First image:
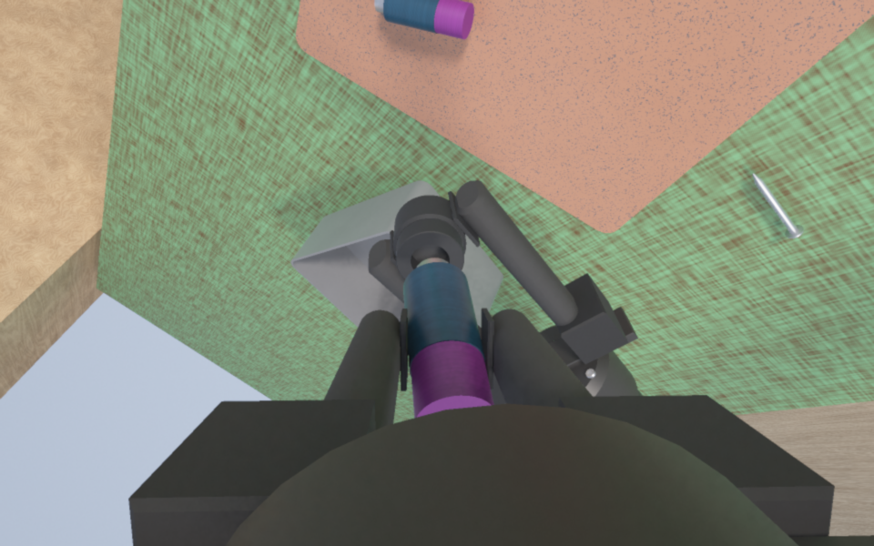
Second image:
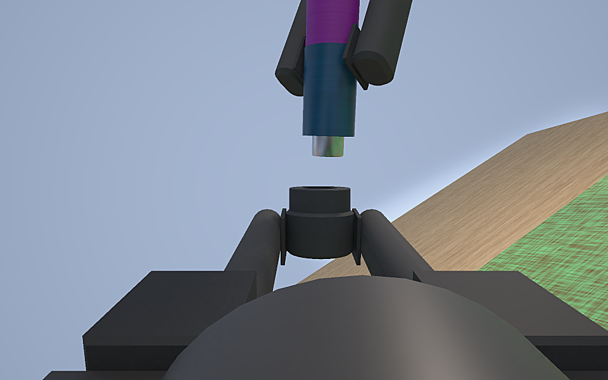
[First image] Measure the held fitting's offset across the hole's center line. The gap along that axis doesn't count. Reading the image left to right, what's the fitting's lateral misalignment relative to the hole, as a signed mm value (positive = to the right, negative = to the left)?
+1.1 mm
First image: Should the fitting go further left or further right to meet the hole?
left
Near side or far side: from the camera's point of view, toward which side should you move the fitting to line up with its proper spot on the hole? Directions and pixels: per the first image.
Far side
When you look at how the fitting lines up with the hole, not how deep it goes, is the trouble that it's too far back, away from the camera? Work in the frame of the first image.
No
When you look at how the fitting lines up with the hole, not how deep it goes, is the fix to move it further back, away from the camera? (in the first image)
Yes
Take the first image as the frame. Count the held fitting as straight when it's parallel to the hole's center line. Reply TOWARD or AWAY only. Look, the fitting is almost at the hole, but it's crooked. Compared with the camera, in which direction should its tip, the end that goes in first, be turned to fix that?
AWAY
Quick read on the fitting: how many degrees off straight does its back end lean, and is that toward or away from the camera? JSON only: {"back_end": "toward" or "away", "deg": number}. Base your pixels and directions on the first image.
{"back_end": "away", "deg": 3}
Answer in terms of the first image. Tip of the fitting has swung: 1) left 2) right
1
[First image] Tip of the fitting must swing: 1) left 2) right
2
